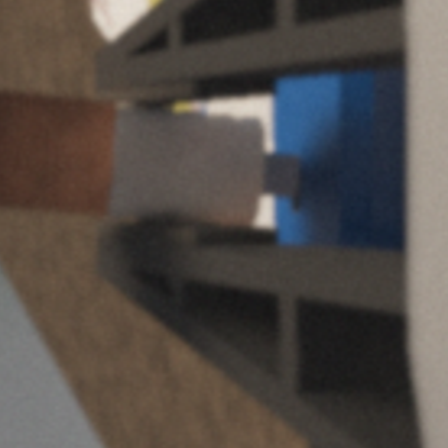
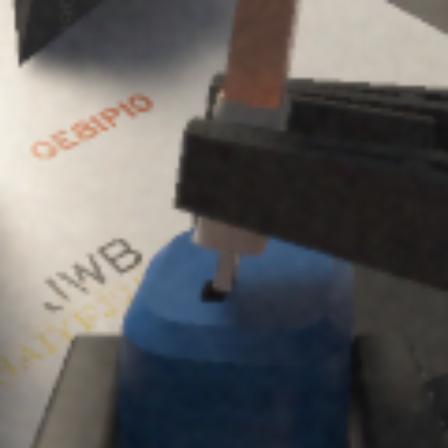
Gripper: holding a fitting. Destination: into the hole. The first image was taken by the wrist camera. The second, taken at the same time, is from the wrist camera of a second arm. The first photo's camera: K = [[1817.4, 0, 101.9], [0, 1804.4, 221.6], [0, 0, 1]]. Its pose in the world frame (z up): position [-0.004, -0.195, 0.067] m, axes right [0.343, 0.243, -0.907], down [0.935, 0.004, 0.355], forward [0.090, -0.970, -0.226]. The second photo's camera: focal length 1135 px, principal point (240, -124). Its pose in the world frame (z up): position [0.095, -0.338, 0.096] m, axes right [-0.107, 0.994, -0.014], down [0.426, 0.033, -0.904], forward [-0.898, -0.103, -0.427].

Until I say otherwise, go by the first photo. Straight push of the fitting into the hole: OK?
Not yet. Tilt the fitting's back end 5° down in the image and 7° away from the camera, pivoting on its leading end. Move the fitting 0.9 mm down in the image and 0.9 mm away from the camera. Then slide it straight in.
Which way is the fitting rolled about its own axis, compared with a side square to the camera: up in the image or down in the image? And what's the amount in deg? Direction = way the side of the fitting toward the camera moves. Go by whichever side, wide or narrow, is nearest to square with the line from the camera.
Can't tell exactly from this view: somewhere between 10° up and 24° down. A closer look or another angle would help.
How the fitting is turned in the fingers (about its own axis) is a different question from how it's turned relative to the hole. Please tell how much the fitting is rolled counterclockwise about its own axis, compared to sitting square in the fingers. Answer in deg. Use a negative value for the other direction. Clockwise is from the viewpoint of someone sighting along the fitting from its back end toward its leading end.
0
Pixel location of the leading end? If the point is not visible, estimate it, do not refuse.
(294, 176)
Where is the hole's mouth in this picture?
(295, 186)
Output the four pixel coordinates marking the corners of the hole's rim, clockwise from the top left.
(290, 161), (299, 161), (299, 211), (290, 210)
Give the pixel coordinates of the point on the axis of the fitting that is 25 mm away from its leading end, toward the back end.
(33, 152)
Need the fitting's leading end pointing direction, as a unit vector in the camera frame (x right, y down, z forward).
[0.93, 0.07, 0.36]
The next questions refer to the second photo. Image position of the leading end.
(224, 283)
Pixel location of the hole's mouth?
(214, 291)
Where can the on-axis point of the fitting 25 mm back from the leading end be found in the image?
(265, 31)
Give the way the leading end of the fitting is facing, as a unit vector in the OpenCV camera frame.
[-0.16, 0.99, 0.02]
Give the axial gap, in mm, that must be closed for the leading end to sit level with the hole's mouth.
0.4 mm
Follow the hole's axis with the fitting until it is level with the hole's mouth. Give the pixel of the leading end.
(224, 287)
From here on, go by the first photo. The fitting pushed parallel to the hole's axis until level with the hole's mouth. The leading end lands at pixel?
(298, 176)
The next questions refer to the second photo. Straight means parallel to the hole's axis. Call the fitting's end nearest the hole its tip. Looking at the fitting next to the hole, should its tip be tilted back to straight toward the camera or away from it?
Its tip should be tilted back away from the camera.
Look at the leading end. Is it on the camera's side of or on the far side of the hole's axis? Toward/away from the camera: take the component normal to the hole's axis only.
Far side
